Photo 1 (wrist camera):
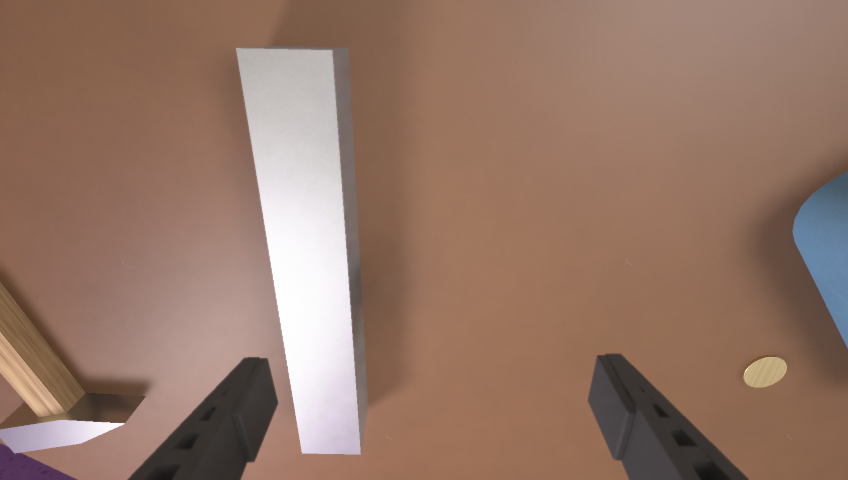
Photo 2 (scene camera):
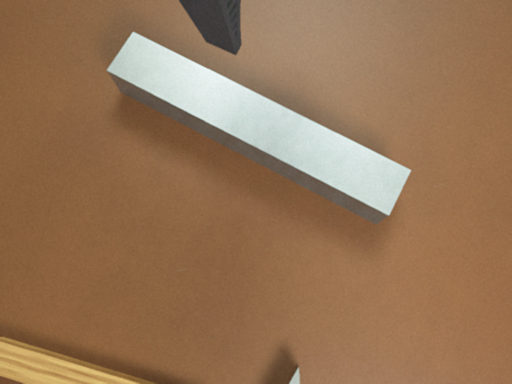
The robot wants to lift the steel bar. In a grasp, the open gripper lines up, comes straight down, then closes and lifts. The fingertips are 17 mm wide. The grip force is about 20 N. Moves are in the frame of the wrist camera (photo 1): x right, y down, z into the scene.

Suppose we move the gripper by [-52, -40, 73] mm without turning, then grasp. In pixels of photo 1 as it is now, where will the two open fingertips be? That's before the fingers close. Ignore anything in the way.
[217, 239] and [411, 237]

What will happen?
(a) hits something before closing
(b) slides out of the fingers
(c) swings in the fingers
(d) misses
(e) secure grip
c
